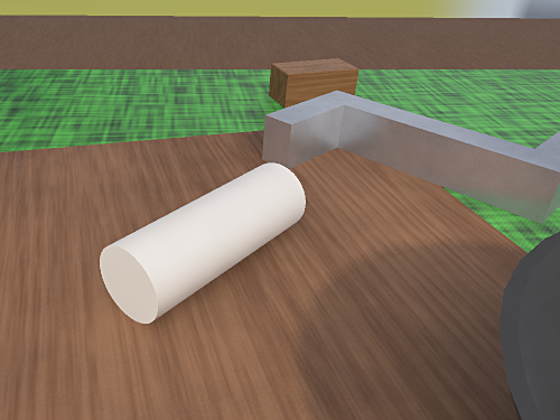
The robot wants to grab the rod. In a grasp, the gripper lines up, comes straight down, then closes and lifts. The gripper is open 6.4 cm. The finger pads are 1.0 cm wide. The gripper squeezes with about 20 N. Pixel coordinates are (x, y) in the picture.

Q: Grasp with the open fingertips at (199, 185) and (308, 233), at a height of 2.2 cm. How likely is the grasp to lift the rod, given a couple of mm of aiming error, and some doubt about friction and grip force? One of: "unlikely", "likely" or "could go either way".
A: could go either way
